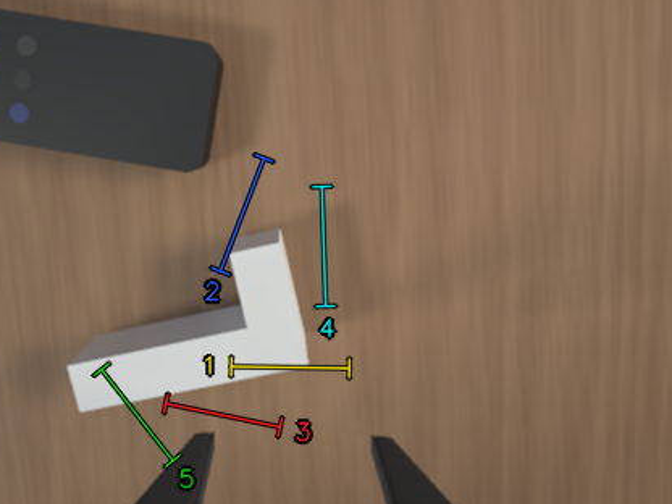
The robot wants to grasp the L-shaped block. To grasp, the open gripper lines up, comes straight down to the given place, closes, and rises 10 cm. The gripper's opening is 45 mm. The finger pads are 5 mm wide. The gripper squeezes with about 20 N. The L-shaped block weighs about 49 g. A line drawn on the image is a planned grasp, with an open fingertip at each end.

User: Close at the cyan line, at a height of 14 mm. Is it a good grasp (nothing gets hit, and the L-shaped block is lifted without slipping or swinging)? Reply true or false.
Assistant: false
